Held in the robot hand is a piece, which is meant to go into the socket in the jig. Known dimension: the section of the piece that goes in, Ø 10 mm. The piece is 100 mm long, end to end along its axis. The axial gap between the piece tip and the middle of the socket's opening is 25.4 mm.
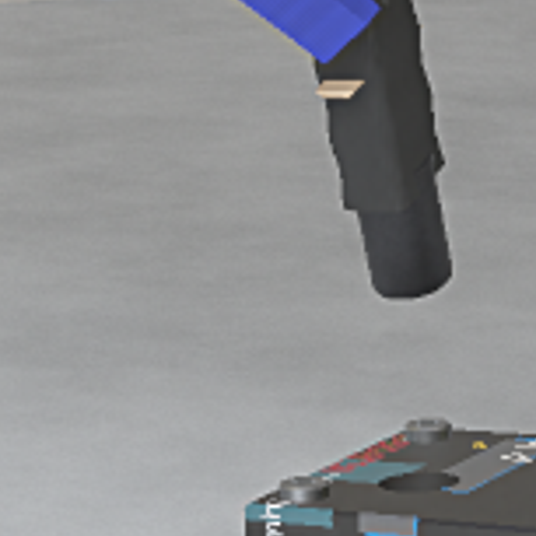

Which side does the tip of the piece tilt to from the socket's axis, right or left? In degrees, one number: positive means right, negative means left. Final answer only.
8

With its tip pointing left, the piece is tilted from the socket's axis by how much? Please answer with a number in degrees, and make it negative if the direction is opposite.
-8

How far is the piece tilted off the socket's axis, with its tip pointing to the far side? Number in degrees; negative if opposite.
19

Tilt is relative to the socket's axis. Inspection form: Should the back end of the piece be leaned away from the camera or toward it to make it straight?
The back end should be leaned 19° away from the camera.
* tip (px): (412, 280)
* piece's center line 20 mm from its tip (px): (384, 136)
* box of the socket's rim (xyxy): [378, 472, 460, 492]
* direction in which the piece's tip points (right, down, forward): [0.28, 0.79, 0.54]
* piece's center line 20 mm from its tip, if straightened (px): (406, 117)
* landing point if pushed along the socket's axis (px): (420, 479)
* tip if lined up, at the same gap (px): (411, 282)
